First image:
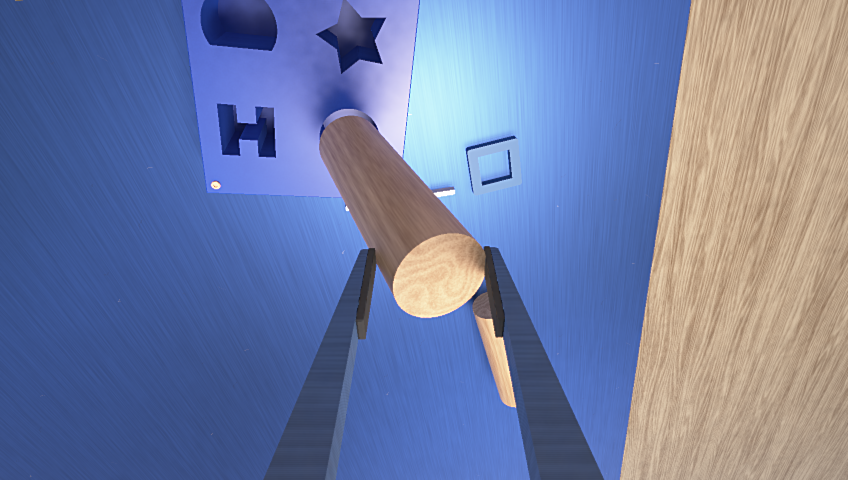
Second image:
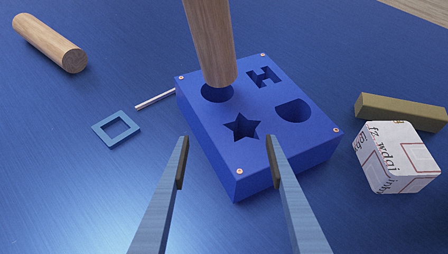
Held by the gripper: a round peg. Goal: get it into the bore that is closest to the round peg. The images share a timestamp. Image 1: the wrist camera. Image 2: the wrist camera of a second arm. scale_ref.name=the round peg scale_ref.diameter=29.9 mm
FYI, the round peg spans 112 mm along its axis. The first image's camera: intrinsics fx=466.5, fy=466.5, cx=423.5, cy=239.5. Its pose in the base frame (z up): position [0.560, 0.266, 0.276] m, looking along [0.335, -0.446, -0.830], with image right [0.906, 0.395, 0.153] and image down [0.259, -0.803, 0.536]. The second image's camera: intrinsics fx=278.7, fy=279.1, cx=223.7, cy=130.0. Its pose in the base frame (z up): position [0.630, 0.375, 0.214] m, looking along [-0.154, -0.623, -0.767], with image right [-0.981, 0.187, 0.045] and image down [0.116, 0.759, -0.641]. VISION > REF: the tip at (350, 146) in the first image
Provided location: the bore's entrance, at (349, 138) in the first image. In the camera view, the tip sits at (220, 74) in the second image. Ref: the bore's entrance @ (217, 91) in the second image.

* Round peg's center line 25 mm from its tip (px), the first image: (363, 165)
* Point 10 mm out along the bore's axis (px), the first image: (350, 145)
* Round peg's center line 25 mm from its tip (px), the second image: (216, 52)
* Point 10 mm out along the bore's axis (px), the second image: (217, 82)
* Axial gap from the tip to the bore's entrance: 22 mm
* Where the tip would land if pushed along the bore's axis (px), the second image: (219, 93)
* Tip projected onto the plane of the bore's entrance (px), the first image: (349, 130)
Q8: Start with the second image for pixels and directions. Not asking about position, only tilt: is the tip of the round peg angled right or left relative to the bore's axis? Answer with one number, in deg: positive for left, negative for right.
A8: -10.2
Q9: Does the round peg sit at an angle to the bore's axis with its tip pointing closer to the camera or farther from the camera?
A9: Farther
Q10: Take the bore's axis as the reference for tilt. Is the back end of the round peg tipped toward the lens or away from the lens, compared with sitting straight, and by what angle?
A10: Toward the lens, 7.4°
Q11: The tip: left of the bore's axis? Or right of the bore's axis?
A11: Right
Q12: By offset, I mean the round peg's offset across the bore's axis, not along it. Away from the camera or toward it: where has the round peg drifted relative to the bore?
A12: Toward it
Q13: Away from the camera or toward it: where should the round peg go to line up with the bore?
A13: Away from it
